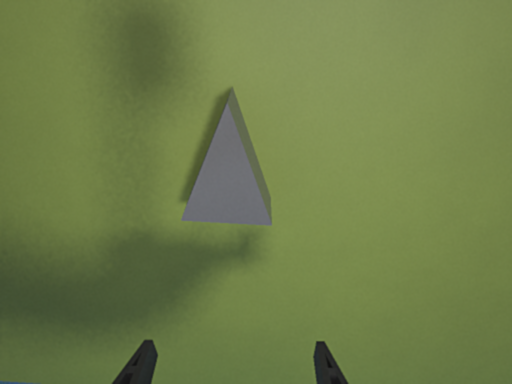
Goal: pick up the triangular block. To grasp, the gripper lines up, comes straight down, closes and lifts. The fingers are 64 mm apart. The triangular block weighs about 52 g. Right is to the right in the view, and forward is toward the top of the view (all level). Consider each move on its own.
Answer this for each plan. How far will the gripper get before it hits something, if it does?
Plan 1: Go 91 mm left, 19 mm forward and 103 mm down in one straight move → About 96 mm
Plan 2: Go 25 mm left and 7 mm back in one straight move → All the way
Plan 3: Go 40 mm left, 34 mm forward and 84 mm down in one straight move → About 84 mm
